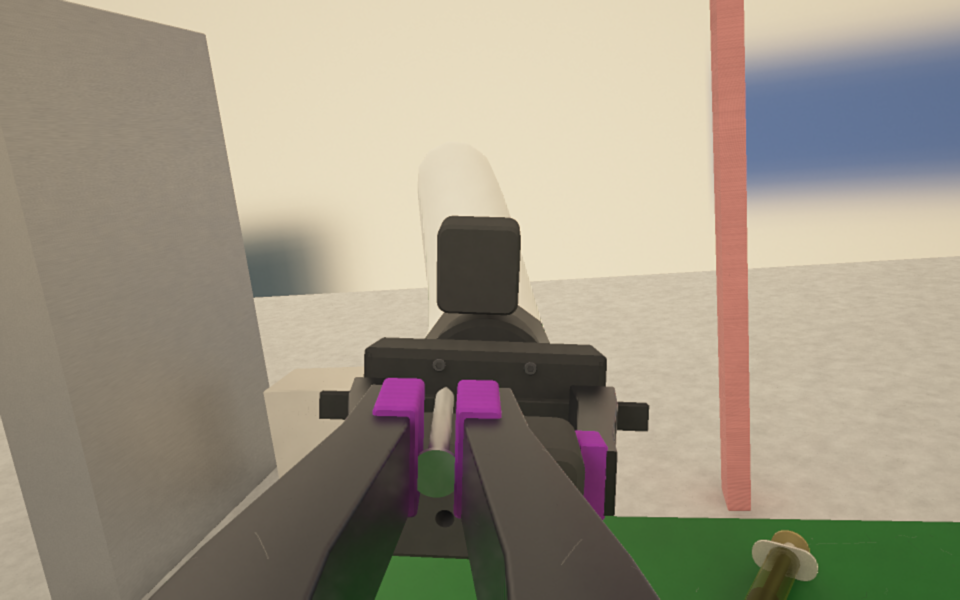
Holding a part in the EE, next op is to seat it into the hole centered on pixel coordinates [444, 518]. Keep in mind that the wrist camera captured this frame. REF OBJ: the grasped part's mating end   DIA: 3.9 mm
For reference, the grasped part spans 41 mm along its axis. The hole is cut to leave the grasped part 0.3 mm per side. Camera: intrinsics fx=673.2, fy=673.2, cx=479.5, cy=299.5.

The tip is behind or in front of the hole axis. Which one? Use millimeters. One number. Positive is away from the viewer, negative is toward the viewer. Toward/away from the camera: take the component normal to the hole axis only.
-32

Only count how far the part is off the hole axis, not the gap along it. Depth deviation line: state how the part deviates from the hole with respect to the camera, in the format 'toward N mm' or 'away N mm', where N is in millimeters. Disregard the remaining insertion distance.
toward 32 mm

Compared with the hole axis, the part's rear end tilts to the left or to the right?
Right

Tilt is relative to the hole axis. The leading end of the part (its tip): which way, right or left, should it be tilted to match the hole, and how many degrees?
Right, 2°
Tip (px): x=446, y=388
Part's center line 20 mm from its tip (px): x=441, y=423
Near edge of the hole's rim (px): x=446, y=510
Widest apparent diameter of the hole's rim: 19 px
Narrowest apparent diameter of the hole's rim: 17 px
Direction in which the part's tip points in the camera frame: [-0.01, -0.22, 0.98]
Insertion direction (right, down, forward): [0.03, -0.21, 0.98]

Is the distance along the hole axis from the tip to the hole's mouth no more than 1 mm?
Yes
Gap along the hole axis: 1 mm
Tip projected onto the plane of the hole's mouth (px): x=446, y=387
